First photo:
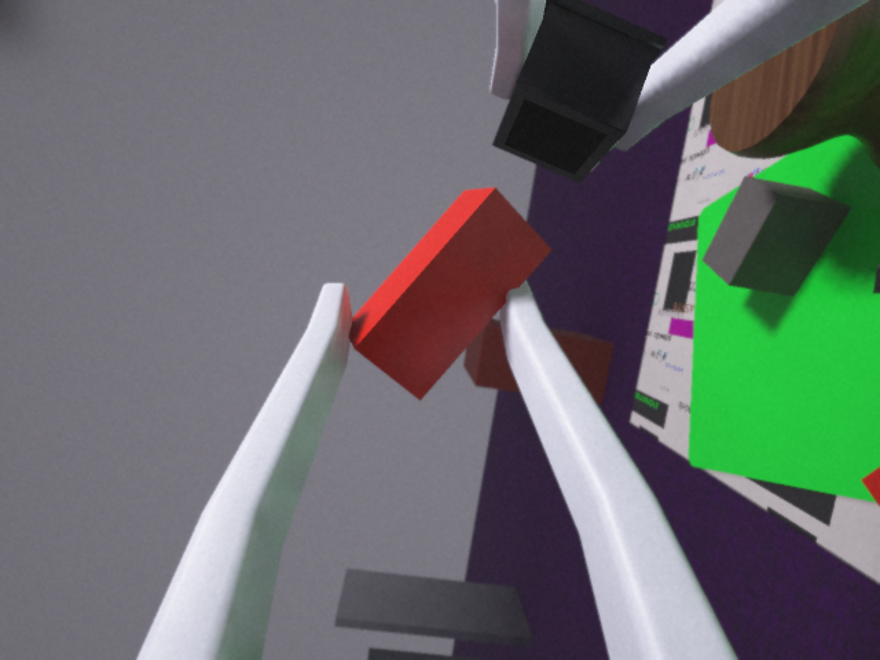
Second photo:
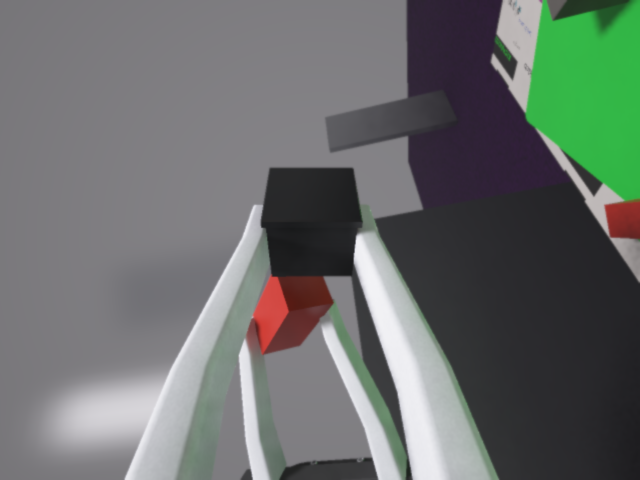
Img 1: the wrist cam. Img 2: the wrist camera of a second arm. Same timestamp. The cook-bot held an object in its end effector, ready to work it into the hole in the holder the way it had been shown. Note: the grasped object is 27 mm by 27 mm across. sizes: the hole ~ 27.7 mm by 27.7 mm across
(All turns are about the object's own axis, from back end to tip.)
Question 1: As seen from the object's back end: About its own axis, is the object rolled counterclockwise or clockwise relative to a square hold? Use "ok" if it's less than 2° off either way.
Clockwise
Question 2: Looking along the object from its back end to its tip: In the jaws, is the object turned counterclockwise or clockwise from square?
Clockwise
